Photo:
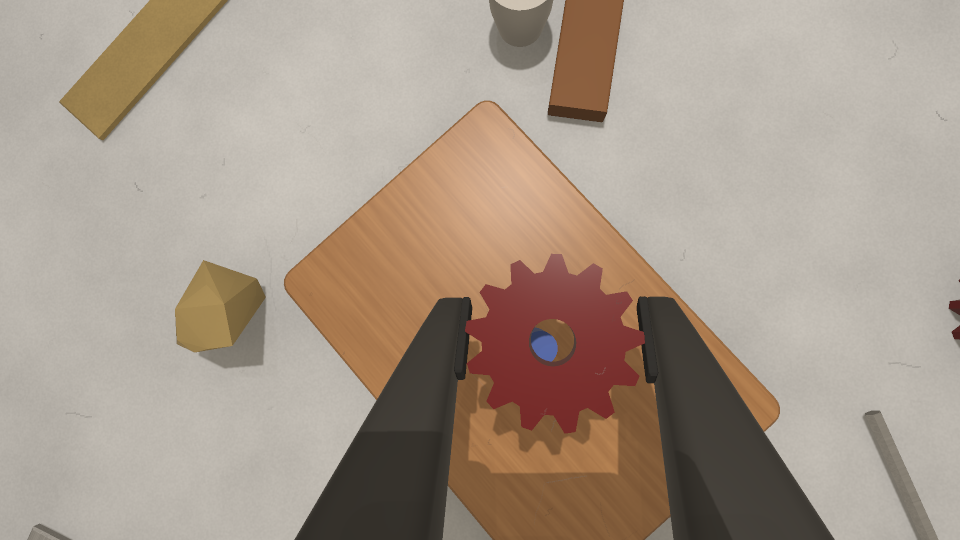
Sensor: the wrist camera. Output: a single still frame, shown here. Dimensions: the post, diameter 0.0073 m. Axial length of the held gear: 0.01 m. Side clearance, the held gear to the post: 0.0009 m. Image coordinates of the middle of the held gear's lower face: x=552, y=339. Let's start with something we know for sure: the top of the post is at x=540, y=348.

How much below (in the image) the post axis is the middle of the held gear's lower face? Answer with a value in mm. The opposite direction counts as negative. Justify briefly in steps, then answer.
Leading end at x=552, y=339, post at x=540, y=348
Gap along the axis ≈ 1.4 mm
Pushed straight on, it lands at x=551, y=339
Its miss has a component of 8.7 px up in the image
Scale that way ≈ 4.72 px/mm
Offset = 8.7 / 4.72 = 1.8 mm
Answer: -1.8
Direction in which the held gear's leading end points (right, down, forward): [0.14, 0.08, 0.99]
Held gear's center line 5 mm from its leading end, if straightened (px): x=554, y=341
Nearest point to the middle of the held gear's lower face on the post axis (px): x=540, y=348
